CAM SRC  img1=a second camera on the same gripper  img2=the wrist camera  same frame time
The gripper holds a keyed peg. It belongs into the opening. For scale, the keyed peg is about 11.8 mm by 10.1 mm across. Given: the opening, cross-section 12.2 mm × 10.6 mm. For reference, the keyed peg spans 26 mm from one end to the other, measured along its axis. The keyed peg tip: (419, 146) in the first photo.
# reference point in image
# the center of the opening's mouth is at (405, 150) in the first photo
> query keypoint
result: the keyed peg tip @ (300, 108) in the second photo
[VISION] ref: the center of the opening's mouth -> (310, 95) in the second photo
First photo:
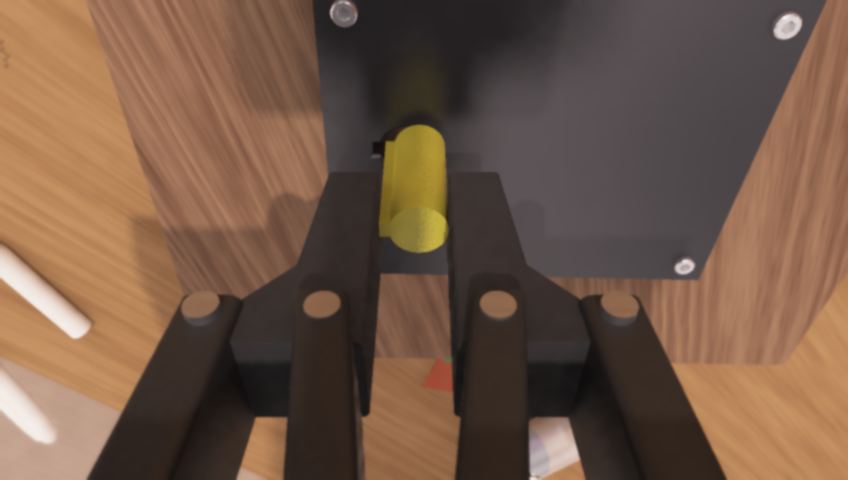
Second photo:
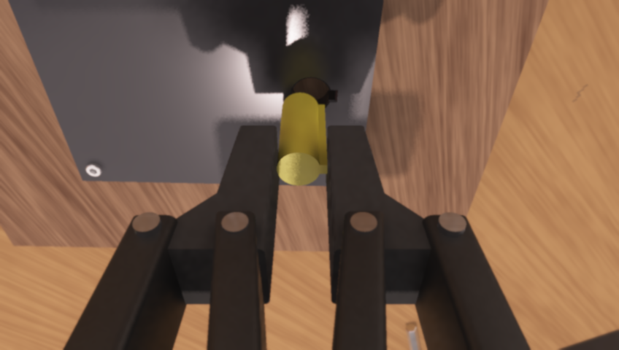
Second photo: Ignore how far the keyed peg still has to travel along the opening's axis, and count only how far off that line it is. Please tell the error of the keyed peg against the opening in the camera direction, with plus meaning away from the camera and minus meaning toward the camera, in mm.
+3 mm

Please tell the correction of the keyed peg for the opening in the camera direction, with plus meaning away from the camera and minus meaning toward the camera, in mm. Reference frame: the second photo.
-3 mm

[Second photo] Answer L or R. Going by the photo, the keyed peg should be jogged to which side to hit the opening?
R
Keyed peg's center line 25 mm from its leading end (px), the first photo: (418, 226)
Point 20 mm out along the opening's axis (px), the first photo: (403, 210)
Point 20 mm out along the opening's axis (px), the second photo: (311, 138)
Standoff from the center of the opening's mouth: 3 mm
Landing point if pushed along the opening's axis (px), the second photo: (300, 103)
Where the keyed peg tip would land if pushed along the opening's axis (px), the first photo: (419, 139)

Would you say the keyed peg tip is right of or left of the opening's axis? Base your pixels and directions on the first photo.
Right
